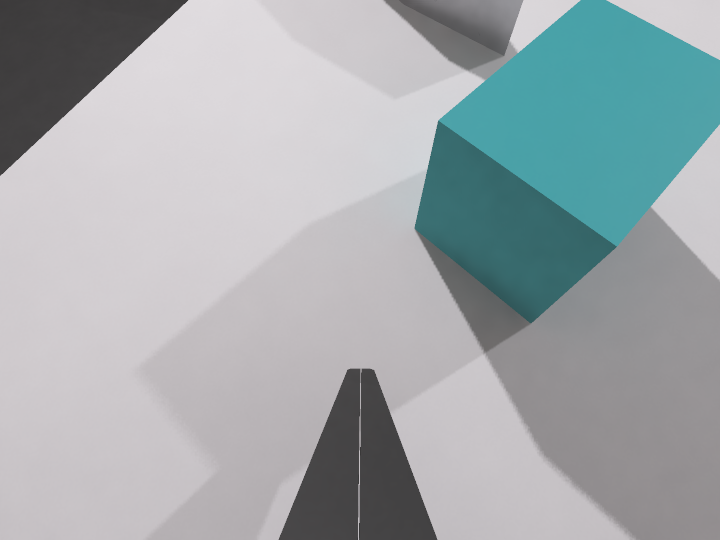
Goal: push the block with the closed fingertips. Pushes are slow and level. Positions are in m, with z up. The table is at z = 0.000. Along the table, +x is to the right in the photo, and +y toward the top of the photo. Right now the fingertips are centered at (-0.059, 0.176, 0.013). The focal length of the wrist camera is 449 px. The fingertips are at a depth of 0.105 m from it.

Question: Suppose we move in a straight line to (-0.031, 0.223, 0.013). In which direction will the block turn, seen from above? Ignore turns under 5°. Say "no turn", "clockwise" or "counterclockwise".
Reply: clockwise
